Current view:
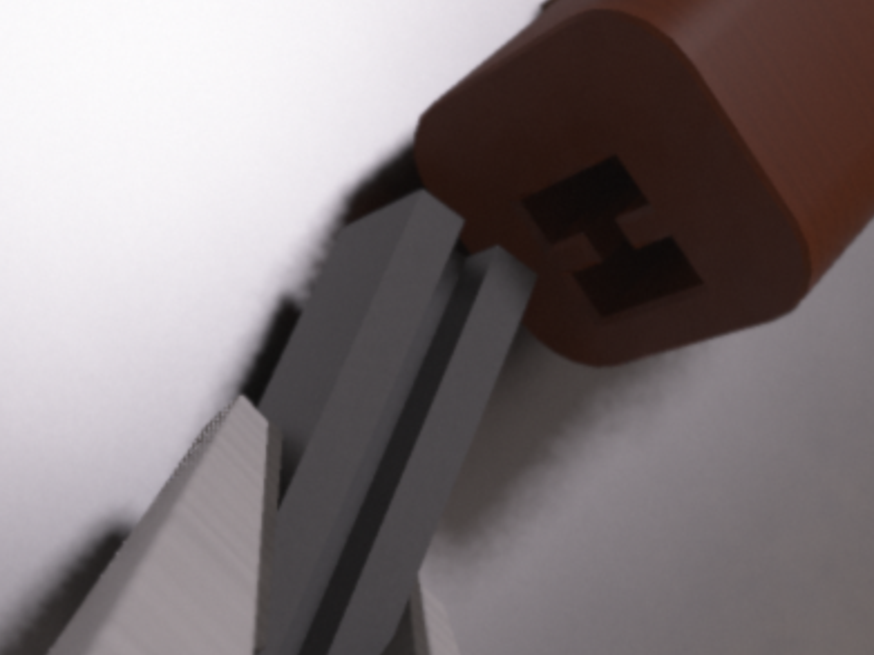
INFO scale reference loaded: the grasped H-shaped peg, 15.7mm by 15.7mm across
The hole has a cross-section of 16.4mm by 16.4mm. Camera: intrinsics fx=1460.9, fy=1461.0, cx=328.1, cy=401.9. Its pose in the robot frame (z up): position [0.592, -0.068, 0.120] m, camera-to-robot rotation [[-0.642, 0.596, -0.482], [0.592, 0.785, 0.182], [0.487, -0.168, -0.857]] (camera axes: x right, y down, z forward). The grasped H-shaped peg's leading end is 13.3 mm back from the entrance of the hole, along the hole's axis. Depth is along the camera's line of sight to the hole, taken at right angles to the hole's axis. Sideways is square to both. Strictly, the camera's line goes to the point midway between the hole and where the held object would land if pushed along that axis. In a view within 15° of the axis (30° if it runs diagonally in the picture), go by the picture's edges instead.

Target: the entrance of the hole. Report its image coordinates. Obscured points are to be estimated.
[604, 244]
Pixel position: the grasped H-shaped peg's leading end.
[437, 251]
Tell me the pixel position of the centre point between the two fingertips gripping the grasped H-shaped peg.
[328, 512]
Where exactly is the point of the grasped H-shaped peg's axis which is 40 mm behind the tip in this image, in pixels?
[289, 591]
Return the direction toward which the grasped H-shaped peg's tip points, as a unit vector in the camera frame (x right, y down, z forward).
[0.38, -0.85, 0.37]
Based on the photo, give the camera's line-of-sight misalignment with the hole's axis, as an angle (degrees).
49°
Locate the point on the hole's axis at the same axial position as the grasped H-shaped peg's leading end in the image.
[533, 314]
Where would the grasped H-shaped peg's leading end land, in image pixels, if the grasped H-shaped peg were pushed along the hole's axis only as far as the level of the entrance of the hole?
[510, 185]
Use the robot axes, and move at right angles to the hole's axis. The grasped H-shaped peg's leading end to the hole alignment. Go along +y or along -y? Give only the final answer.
+y
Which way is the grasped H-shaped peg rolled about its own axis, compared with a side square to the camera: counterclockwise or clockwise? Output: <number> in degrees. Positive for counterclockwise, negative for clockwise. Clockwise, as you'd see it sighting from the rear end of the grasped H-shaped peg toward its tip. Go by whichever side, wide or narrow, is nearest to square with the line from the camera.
-25
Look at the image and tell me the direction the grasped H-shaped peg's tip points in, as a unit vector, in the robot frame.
[-0.93, -0.38, 0.01]
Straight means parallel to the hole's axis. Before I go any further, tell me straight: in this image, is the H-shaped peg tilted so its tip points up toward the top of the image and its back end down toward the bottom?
Yes
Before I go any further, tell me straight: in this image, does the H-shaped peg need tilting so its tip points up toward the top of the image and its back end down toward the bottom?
No
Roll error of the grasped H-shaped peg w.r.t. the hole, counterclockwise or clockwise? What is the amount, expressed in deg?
clockwise, 1°
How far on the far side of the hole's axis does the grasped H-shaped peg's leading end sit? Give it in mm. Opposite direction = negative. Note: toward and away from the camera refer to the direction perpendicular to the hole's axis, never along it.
5
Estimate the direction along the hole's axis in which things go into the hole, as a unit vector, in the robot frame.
[-1.00, 0.00, 0.00]
